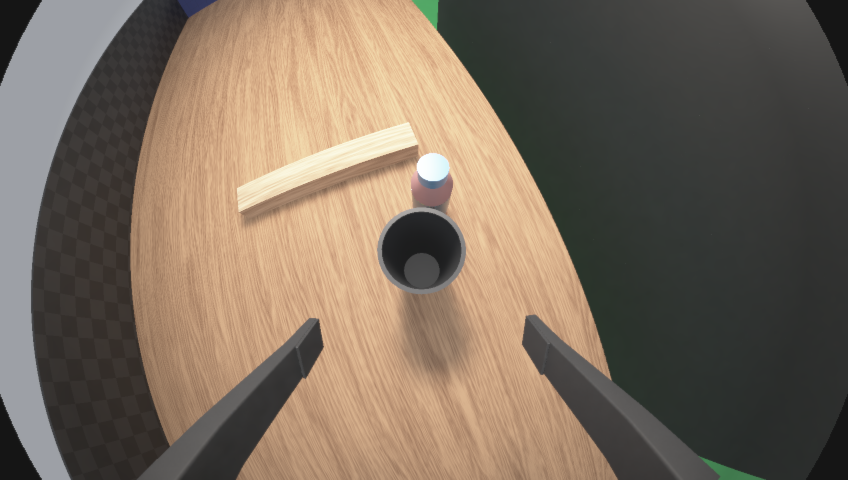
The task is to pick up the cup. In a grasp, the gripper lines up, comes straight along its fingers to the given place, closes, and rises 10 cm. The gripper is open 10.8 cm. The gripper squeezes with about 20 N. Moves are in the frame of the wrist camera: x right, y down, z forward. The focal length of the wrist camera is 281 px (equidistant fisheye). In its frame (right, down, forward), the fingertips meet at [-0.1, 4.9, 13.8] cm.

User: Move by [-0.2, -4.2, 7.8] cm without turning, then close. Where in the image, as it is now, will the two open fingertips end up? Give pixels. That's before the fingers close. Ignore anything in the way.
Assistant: [351, 249] and [489, 247]

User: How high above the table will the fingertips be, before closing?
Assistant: 10.8 cm

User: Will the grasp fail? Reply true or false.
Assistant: false

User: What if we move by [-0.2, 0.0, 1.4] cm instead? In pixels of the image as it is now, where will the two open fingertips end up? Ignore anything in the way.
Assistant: [326, 325] and [512, 323]

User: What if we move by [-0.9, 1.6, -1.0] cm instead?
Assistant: [302, 364] and [510, 365]

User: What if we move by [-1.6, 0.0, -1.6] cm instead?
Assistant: [281, 340] and [503, 342]

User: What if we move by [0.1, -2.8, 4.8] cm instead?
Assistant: [344, 272] and [502, 269]
